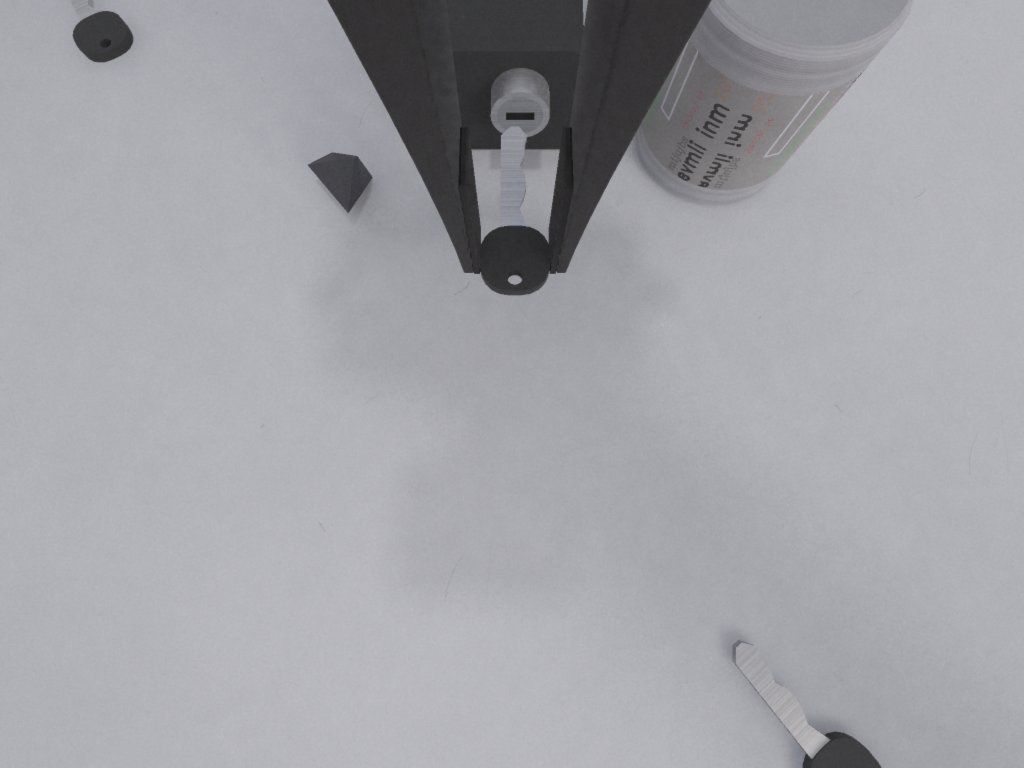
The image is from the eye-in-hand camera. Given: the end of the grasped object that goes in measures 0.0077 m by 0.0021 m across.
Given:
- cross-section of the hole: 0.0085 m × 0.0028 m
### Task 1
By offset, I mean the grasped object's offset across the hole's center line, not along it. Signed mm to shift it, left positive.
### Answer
-1.6 mm
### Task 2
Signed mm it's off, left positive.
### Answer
1.6 mm
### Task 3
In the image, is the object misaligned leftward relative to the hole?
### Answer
Yes
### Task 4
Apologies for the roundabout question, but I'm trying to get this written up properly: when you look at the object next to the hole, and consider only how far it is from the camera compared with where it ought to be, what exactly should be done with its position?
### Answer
Move it farther from the camera
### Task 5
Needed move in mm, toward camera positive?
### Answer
-4.2 mm
